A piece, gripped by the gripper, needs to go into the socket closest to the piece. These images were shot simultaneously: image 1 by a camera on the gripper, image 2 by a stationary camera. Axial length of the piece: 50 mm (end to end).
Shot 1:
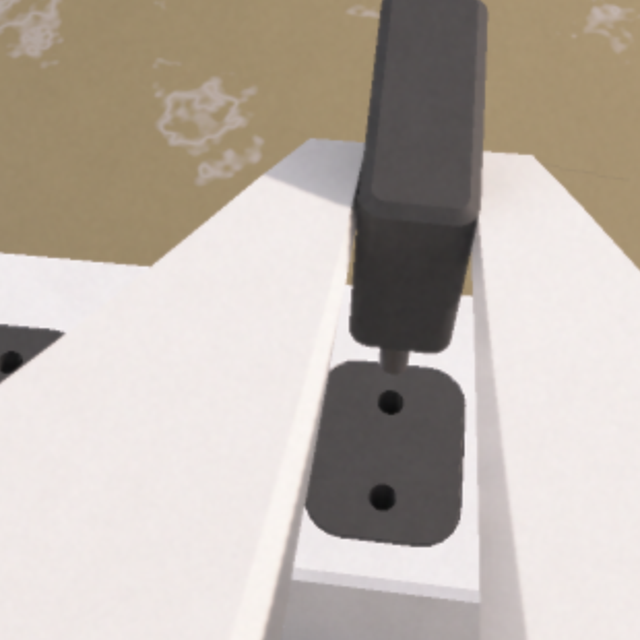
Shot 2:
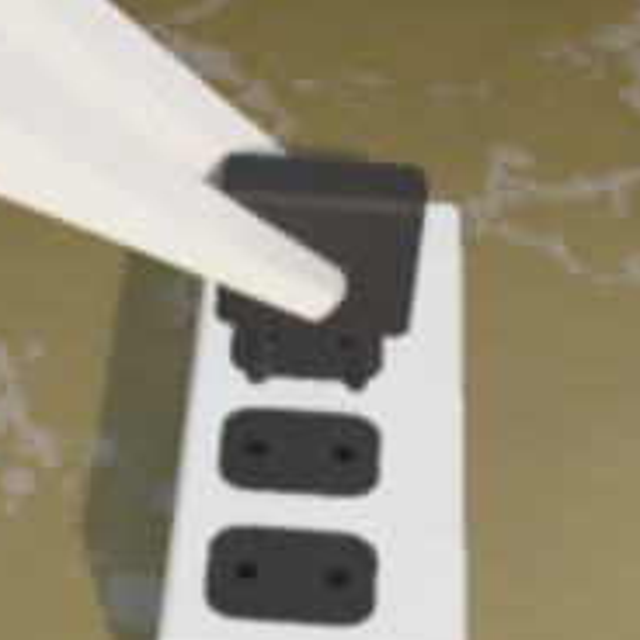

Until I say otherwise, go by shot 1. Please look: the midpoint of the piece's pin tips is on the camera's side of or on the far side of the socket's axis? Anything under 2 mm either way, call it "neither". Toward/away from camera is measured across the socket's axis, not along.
neither

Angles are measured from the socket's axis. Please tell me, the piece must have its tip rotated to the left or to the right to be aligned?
To the right.

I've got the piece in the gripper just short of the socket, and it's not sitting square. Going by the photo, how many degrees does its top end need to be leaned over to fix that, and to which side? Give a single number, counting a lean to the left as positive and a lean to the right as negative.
2.2°
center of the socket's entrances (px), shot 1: (386, 448)
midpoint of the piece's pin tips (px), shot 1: (397, 307)
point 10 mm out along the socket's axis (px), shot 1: (388, 426)
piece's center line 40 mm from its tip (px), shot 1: (421, 141)
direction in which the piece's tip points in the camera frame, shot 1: [0.01, 0.62, 0.79]
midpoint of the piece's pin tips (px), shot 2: (306, 383)
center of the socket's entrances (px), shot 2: (291, 574)
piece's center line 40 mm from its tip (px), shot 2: (321, 219)
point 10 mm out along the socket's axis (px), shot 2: (294, 539)
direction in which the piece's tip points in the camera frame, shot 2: [-0.04, 0.71, 0.71]
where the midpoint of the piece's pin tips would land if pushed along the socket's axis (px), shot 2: (291, 575)
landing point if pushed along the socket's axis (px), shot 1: (388, 448)
